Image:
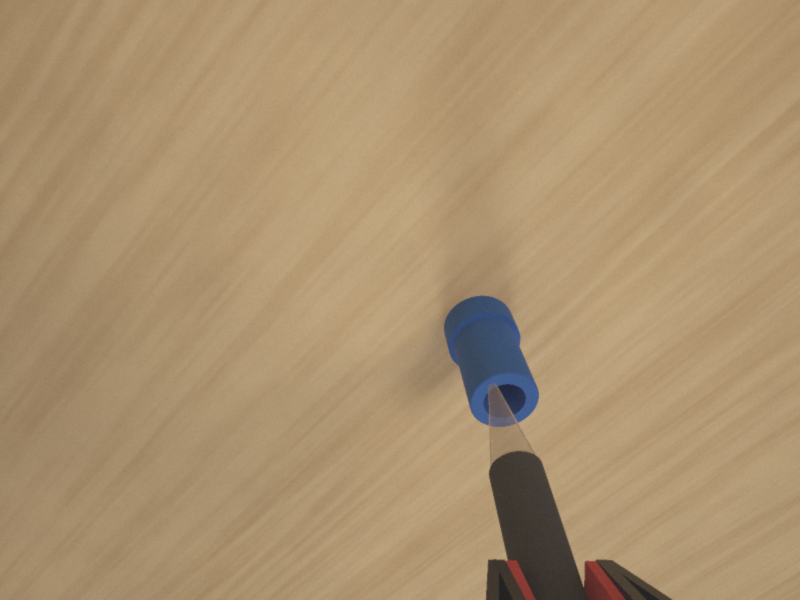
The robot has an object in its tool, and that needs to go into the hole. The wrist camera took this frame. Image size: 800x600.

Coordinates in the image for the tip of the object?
(492, 386)

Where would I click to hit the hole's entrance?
(504, 401)

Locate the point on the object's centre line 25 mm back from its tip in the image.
(510, 452)

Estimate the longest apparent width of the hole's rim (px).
43

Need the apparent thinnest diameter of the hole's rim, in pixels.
32

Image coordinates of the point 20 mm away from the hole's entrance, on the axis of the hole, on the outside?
(521, 448)

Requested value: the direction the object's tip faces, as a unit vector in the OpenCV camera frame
[-0.04, -0.50, 0.86]

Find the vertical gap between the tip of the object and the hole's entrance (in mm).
10.7

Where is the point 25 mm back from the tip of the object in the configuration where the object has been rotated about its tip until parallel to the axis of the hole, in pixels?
(514, 452)

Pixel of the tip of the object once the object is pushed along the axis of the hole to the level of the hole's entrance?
(484, 363)

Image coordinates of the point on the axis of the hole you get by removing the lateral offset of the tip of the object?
(513, 425)

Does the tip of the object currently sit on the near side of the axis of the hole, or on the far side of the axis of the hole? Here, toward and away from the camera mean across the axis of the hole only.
Near side

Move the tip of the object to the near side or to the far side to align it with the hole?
Far side

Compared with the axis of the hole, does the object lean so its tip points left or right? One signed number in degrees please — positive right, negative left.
1.9

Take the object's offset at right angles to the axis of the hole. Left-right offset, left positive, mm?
1.9 mm
